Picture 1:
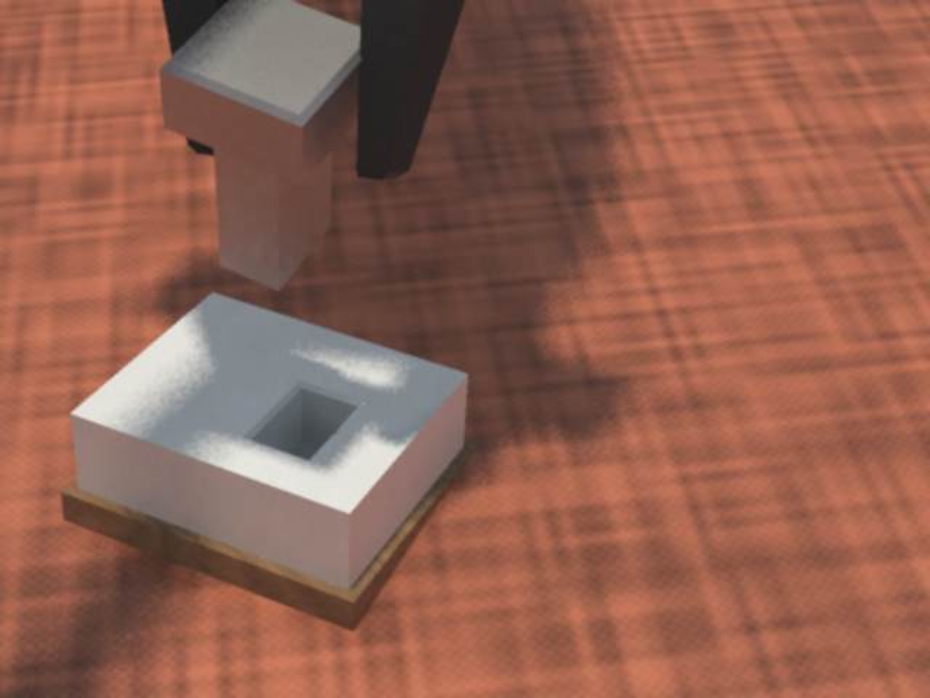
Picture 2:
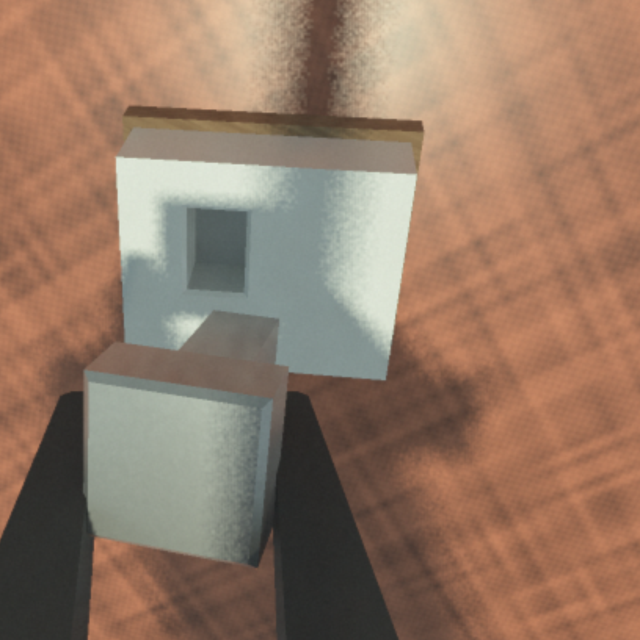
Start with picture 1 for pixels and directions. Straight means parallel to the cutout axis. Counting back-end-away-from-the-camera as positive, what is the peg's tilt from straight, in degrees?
-15 degrees

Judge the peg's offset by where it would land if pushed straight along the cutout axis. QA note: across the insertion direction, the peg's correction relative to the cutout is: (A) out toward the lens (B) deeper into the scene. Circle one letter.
A

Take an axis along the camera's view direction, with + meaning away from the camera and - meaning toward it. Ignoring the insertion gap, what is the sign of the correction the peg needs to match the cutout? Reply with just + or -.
-

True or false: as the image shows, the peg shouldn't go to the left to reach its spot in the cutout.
True
